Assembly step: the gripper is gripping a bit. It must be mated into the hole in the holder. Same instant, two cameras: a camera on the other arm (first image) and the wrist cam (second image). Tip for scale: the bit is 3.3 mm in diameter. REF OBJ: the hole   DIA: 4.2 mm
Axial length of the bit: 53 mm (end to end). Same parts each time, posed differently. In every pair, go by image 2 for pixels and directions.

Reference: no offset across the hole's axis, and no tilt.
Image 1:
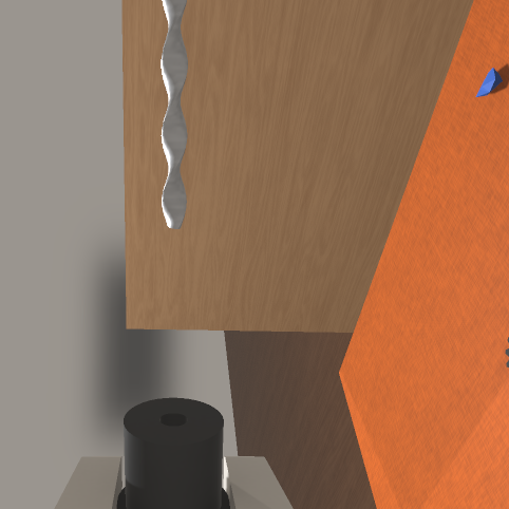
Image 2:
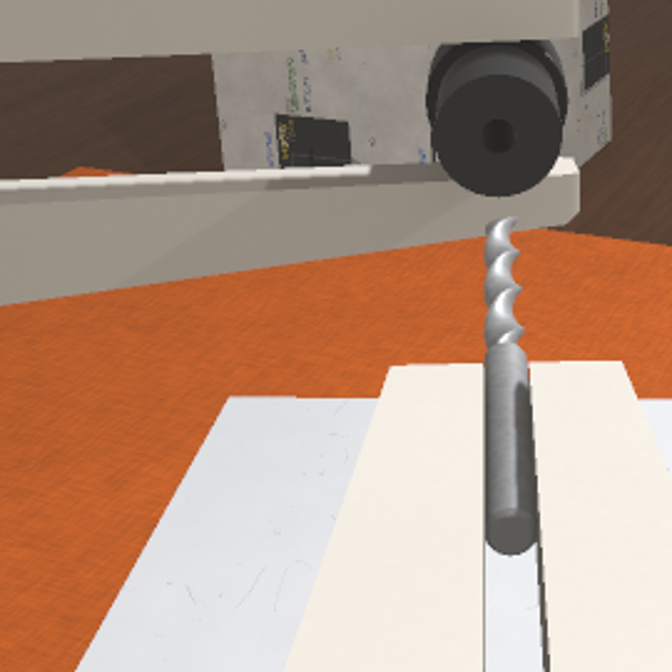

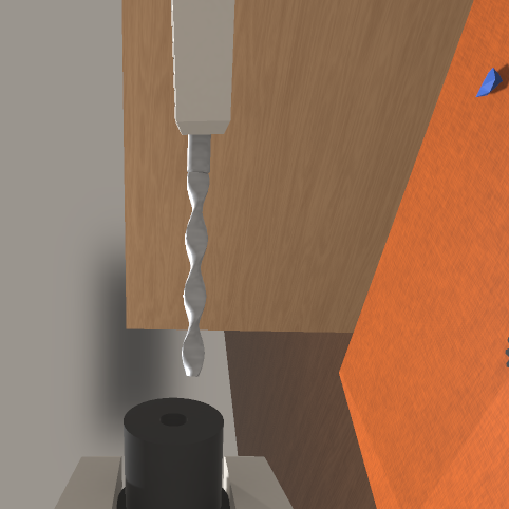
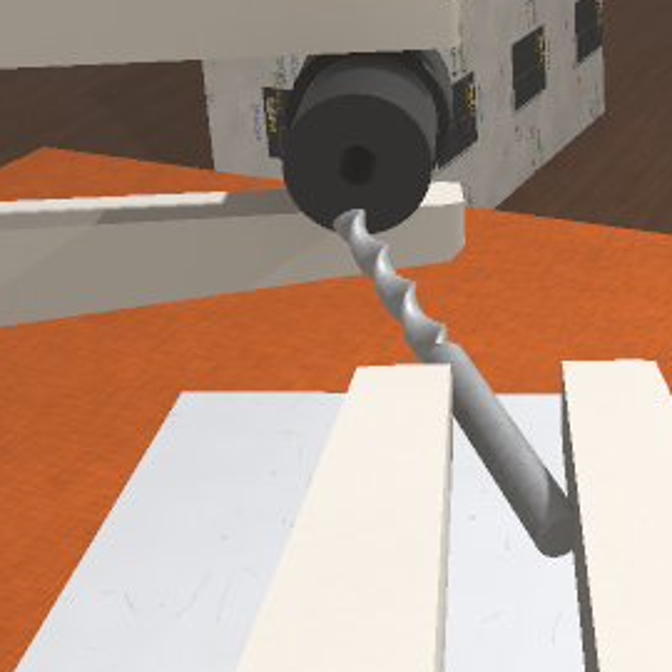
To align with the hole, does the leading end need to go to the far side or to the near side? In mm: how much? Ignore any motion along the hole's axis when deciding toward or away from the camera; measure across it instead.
2.7 mm to the near side
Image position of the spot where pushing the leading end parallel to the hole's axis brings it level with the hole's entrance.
(355, 191)

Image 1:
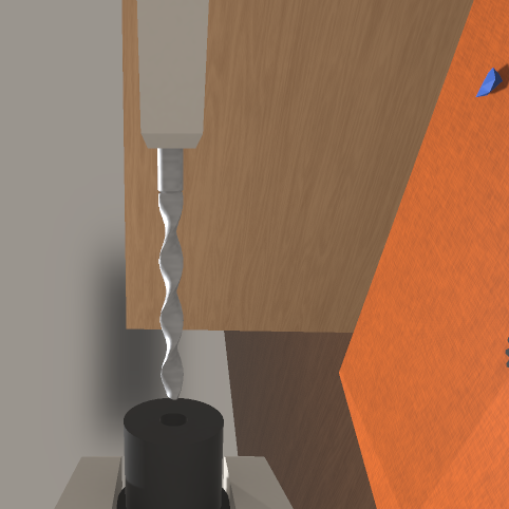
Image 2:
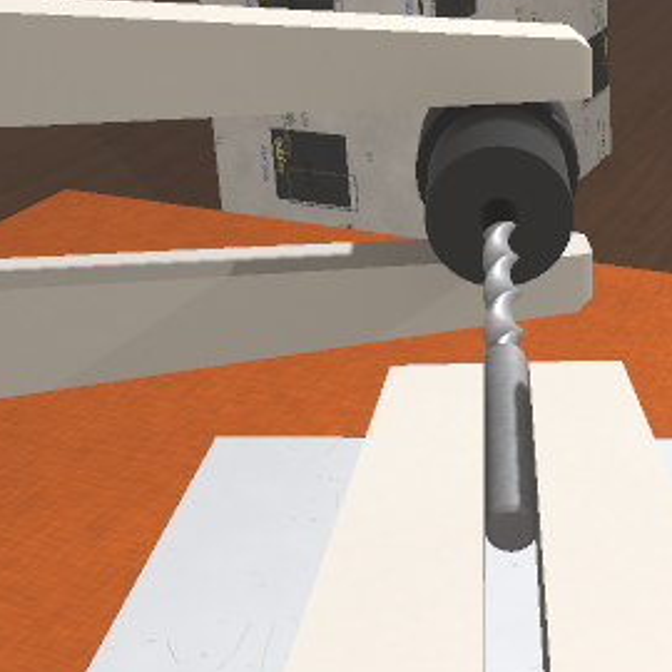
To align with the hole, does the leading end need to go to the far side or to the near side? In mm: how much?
0.2 mm to the far side
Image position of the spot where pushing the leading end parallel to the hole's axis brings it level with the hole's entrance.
(499, 215)

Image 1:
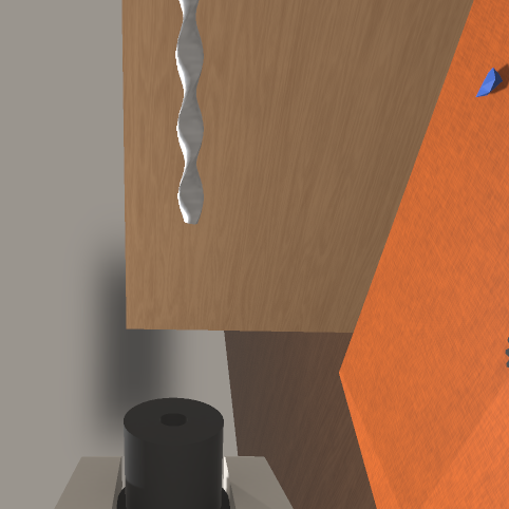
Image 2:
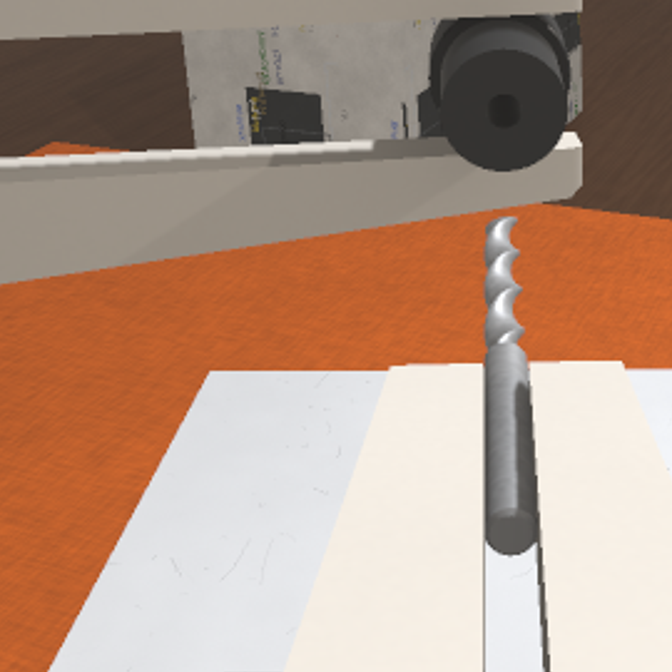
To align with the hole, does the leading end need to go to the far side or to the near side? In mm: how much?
2.1 mm to the near side
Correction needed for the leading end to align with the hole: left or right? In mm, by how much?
1.6 mm right
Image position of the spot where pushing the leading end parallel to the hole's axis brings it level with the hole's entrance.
(492, 129)

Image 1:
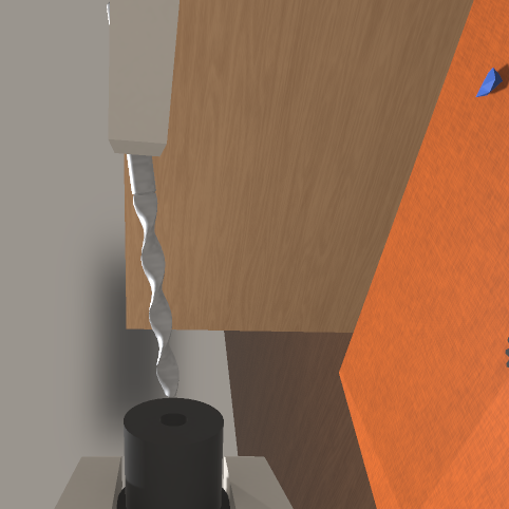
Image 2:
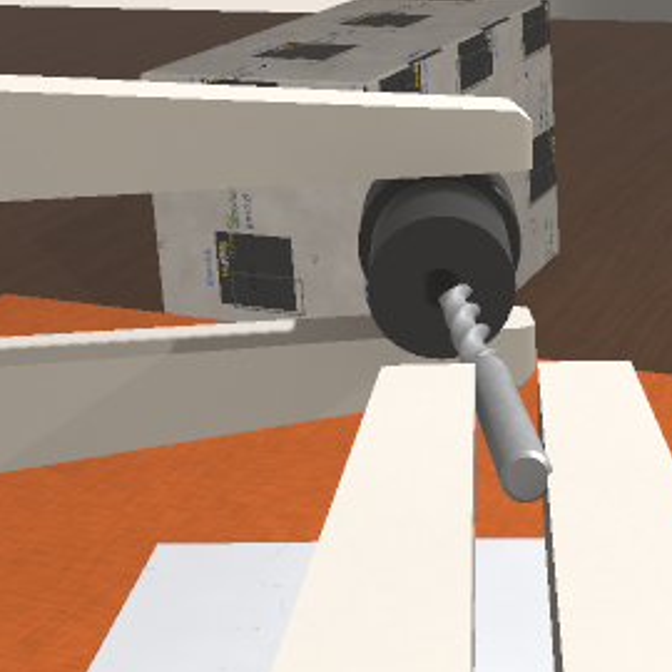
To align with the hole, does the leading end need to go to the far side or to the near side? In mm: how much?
0.4 mm to the far side
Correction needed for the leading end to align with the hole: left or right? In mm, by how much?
1.3 mm left
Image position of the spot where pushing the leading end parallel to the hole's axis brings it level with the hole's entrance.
(454, 283)
